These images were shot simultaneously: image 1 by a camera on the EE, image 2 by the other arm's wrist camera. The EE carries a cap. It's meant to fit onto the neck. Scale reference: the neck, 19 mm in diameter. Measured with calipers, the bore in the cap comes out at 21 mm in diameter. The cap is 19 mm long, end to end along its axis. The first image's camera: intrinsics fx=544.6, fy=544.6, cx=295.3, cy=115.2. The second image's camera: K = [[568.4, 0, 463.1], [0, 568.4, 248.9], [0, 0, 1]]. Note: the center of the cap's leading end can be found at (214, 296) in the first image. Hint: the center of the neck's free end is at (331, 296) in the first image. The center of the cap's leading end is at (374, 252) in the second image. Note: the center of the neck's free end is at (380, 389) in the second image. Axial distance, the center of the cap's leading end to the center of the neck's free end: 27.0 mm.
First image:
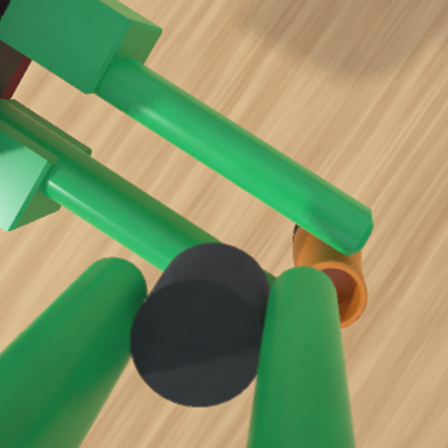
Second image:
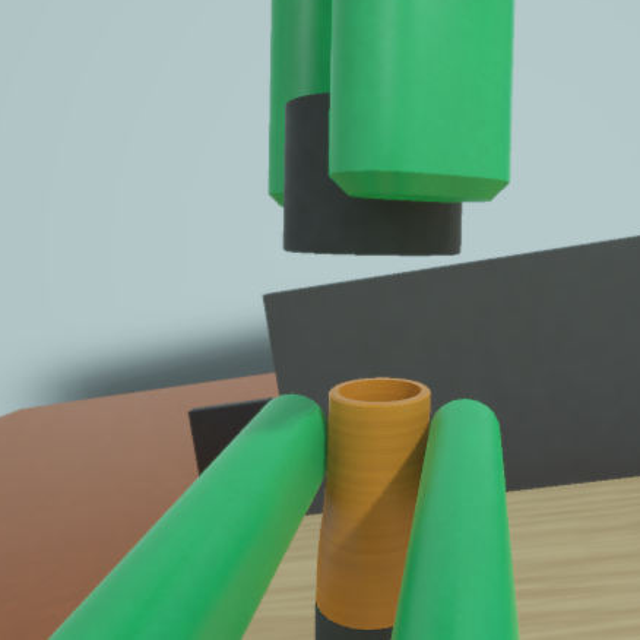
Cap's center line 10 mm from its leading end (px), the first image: (206, 319)
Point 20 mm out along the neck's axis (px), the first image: (335, 335)
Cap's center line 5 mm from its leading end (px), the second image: (374, 216)
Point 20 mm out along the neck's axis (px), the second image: (382, 284)
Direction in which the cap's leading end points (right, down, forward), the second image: [-0.02, 1.00, 0.02]
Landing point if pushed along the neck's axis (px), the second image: (370, 446)
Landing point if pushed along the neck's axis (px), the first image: (232, 251)

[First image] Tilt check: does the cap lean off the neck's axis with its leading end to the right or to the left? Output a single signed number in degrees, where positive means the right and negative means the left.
0

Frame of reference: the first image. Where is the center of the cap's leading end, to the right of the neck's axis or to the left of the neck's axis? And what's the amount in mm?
27.2 mm left

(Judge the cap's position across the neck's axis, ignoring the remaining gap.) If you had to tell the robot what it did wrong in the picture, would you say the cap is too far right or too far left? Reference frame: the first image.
I'd say it's too far left.

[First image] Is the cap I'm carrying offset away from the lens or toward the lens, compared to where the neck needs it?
It's offset toward the lens.

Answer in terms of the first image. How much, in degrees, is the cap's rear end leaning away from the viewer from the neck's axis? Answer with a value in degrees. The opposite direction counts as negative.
0

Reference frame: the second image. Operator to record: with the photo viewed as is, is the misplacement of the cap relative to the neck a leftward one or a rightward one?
Leftward
